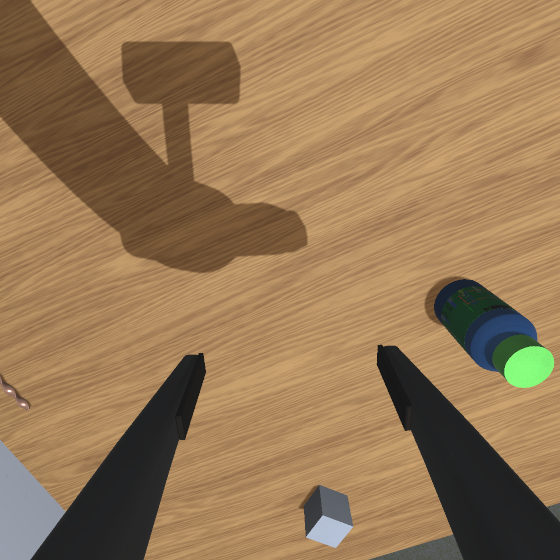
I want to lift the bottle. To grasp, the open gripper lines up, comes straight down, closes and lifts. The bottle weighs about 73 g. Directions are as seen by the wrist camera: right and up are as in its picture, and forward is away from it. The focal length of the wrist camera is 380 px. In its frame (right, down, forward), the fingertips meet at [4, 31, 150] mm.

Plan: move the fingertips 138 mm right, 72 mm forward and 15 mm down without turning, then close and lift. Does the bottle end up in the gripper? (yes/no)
yes

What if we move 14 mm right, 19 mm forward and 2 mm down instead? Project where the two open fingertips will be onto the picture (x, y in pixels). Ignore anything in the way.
[244, 358] and [397, 351]

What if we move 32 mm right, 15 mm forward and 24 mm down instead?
[284, 411] and [441, 404]
